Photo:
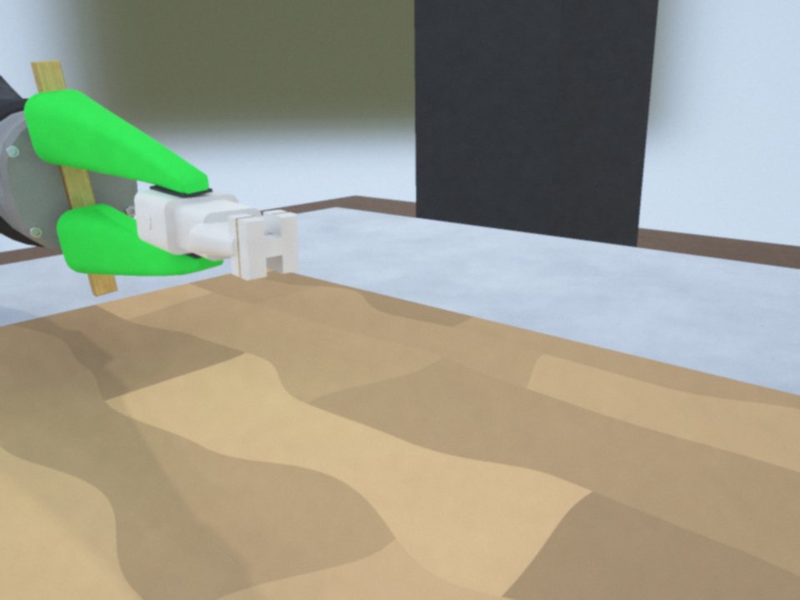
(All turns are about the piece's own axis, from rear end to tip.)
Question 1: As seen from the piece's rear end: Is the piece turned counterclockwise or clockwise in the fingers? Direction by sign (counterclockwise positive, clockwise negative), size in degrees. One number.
7
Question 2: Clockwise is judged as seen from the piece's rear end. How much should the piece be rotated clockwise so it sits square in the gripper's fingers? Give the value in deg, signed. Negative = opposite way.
7
